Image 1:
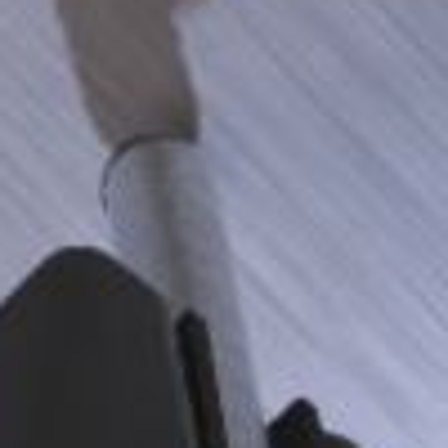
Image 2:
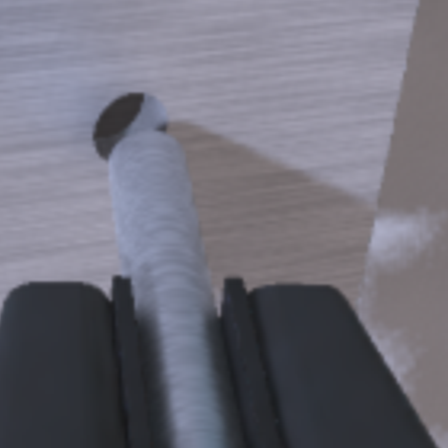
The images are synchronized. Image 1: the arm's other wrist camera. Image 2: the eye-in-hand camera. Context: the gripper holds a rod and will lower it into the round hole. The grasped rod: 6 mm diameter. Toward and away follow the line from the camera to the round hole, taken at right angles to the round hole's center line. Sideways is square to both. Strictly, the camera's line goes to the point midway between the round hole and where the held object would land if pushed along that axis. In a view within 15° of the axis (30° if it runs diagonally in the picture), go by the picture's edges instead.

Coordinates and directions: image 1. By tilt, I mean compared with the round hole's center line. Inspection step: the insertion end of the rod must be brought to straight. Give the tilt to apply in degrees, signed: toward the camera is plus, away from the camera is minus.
-5.4°

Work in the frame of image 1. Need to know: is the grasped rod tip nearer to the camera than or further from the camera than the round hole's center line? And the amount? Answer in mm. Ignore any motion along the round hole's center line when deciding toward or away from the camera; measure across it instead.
nearer, 1 mm

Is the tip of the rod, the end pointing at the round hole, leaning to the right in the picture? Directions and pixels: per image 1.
No

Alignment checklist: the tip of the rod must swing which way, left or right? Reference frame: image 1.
right
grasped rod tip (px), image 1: (161, 189)
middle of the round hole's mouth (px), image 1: (154, 188)
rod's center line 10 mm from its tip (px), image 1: (176, 284)
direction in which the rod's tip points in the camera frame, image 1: [-0.04, -0.62, 0.79]
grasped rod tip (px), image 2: (147, 165)
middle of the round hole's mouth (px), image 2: (130, 129)
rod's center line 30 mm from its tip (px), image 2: (186, 402)
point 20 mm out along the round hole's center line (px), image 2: (244, 263)
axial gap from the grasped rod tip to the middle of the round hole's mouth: 3 mm
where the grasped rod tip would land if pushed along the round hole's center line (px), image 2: (129, 144)
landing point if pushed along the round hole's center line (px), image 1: (170, 172)

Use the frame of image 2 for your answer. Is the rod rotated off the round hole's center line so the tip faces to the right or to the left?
right

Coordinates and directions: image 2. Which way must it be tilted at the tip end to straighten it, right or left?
left
